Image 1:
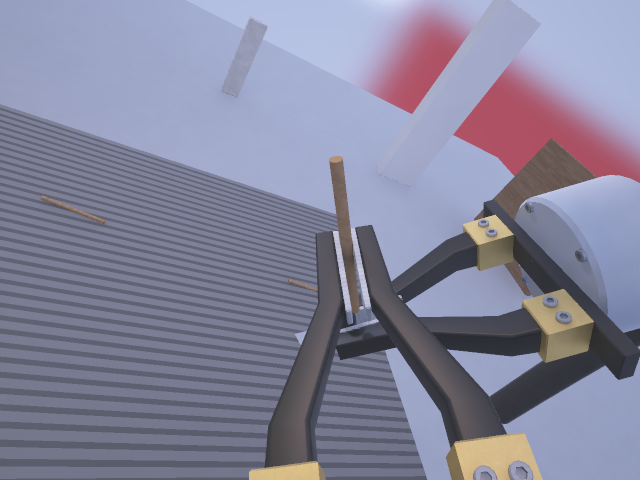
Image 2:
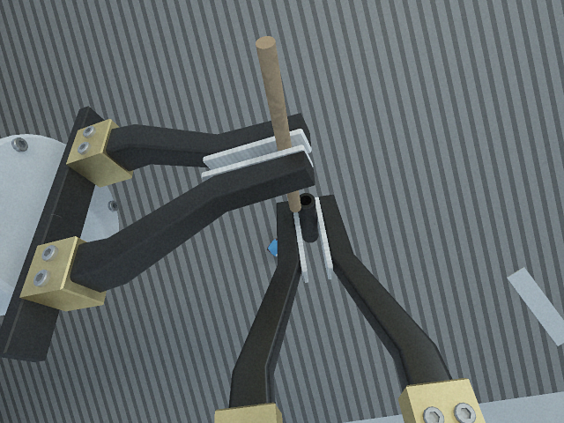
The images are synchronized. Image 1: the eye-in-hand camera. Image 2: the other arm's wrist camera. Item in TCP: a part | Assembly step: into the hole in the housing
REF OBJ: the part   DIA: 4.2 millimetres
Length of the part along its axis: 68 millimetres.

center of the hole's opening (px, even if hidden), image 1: [345, 305]
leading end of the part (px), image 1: [354, 309]
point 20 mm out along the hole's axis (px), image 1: [340, 269]
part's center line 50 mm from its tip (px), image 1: [341, 206]
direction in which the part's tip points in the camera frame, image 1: [0.14, 0.79, 0.60]
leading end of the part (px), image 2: [295, 207]
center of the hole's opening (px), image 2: [305, 200]
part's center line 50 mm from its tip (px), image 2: [276, 105]
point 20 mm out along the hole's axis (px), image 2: [301, 167]
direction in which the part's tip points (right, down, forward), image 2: [0.13, 0.52, 0.85]
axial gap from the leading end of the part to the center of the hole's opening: 1.0 mm
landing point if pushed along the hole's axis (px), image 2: [295, 208]
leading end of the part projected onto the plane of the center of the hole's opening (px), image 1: [354, 311]

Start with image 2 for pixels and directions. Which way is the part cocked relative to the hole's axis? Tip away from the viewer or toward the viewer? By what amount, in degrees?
0°

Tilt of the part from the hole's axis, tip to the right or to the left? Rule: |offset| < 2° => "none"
none

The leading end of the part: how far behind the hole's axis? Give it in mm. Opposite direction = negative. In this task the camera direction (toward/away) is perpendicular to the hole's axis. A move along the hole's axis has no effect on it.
-2.9

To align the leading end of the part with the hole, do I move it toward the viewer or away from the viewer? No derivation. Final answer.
away
